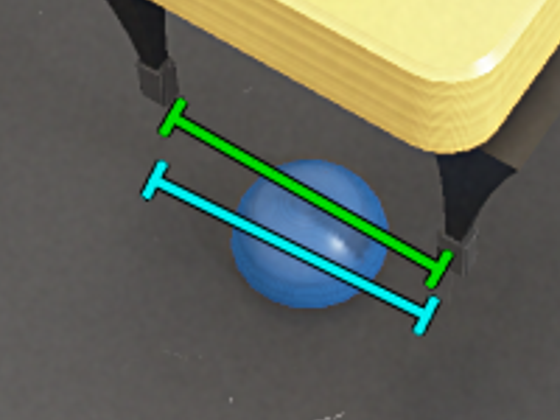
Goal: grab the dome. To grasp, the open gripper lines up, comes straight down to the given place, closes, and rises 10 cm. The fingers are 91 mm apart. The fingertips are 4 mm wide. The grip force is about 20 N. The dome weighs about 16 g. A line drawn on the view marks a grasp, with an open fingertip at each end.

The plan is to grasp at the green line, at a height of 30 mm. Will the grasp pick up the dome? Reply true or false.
false
